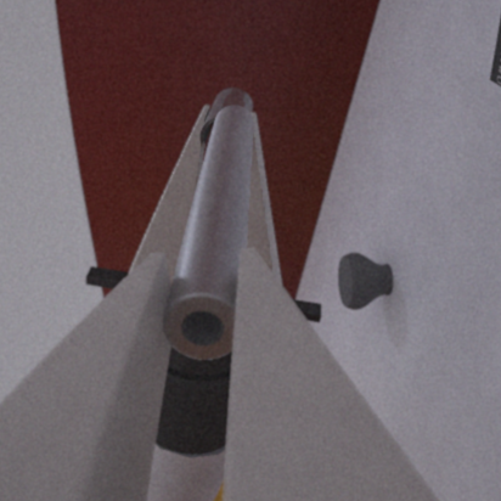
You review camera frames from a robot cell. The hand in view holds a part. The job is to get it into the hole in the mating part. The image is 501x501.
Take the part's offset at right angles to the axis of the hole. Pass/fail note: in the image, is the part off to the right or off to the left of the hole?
Off to the right

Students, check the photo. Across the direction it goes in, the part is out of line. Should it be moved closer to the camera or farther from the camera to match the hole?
Farther

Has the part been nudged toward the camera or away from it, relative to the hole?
Toward it

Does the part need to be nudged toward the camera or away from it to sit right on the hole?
Away from it

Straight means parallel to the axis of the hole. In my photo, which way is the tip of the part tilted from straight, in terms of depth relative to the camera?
Away from the camera

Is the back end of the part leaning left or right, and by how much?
Right, 2°

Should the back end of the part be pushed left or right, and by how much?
Left, 2°
